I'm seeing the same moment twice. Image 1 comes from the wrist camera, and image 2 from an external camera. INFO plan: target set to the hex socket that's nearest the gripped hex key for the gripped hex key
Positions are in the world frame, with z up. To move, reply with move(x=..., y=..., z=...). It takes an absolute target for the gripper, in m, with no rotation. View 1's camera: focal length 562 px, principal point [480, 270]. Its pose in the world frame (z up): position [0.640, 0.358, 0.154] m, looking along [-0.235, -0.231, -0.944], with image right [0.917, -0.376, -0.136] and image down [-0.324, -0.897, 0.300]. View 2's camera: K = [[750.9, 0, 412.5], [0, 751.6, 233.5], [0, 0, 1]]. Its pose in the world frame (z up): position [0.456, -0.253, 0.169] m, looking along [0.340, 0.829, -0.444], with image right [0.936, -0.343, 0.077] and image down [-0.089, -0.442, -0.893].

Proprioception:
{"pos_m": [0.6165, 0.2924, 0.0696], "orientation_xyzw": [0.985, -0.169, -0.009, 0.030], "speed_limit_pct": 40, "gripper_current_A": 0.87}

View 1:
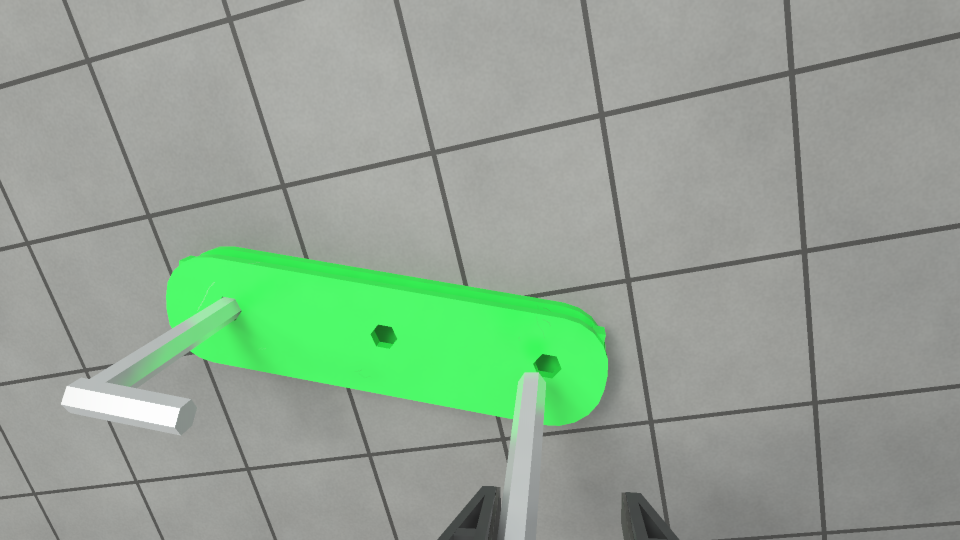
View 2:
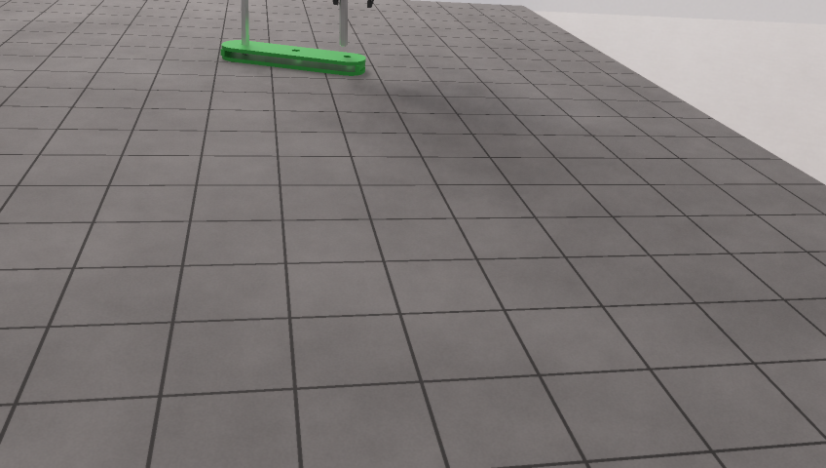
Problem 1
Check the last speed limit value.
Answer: 40%
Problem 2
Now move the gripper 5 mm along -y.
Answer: move(x=0.6165, y=0.2874, z=0.0696)
